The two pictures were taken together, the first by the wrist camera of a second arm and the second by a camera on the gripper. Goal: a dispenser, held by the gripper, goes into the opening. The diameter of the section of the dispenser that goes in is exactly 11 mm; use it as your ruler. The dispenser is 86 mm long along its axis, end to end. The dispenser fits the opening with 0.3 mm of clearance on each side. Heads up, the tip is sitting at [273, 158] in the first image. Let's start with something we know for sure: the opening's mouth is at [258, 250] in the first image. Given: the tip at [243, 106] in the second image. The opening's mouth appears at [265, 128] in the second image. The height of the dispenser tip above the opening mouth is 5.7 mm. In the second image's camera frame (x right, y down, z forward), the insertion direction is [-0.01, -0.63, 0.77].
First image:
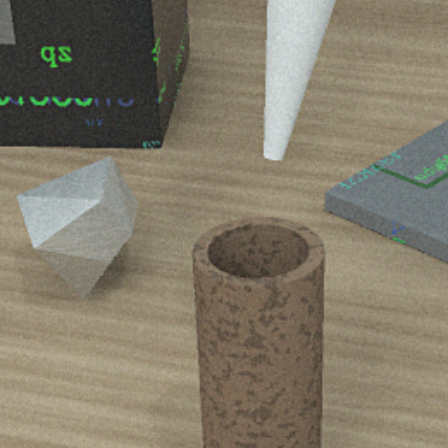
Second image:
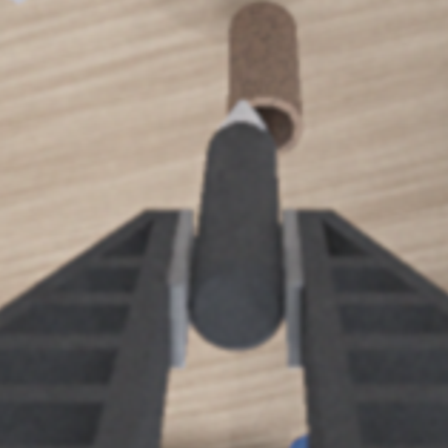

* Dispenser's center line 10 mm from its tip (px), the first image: [289, 65]
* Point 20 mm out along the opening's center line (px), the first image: [254, 74]
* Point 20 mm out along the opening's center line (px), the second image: [266, 196]
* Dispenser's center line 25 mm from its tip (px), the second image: [241, 146]
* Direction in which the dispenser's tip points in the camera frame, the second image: [0.00, -0.32, 0.95]
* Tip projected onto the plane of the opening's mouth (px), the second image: [243, 88]
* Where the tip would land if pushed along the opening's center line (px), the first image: [273, 204]
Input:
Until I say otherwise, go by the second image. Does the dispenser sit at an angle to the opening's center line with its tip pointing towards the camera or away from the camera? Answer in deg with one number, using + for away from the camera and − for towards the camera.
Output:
21
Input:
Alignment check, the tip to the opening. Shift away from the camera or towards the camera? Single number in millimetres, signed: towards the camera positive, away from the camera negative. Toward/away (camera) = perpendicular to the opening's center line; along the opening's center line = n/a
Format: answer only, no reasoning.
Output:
-9.5
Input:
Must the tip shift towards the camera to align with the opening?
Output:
No
